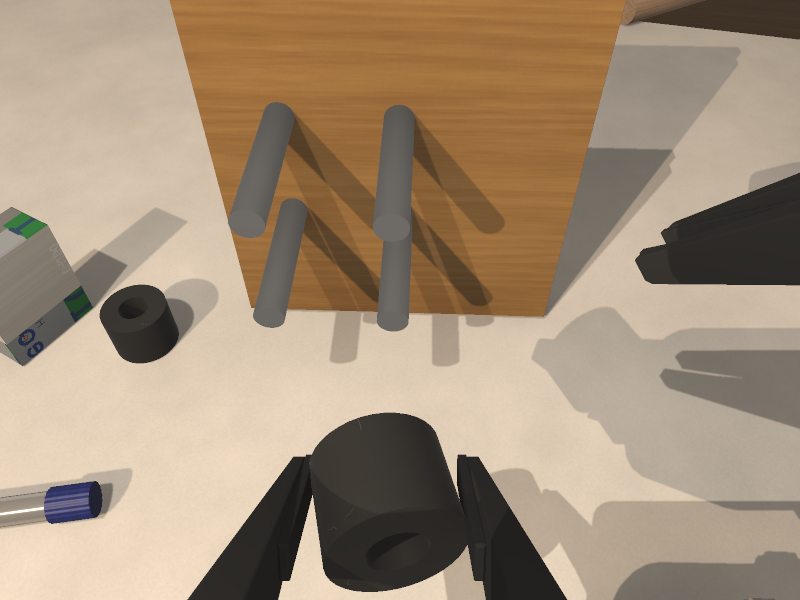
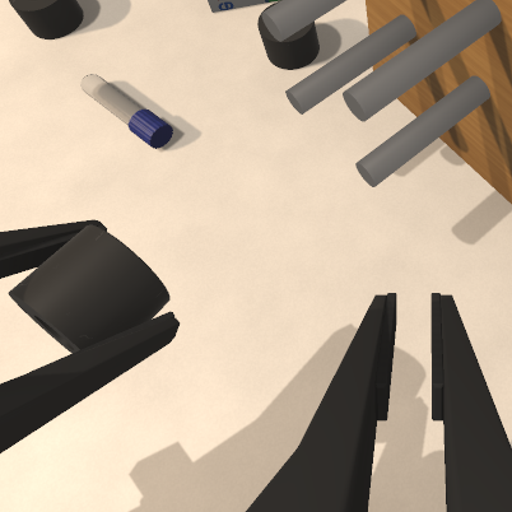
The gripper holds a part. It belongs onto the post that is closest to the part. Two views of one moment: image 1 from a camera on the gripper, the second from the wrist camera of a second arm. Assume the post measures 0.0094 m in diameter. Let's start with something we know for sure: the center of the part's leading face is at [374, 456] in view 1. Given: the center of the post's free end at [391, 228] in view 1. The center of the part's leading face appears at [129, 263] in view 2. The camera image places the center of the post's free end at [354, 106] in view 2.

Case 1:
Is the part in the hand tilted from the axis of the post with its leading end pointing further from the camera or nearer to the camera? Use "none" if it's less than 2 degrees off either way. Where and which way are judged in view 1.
Further
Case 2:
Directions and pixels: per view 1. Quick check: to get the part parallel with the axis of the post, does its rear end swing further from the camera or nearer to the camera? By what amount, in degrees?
10 degrees further
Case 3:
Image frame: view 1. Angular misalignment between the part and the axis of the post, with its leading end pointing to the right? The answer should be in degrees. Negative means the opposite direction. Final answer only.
-15
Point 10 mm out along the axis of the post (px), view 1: [389, 255]
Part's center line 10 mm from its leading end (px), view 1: [386, 503]
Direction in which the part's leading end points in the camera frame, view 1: [-0.22, -0.62, 0.76]
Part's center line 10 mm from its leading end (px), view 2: [91, 298]
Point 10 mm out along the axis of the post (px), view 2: [323, 128]
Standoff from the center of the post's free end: 63.8 mm
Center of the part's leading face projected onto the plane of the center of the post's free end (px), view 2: [353, 104]
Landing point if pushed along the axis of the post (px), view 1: [391, 225]
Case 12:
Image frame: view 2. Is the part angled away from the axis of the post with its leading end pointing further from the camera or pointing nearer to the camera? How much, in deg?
16 degrees further
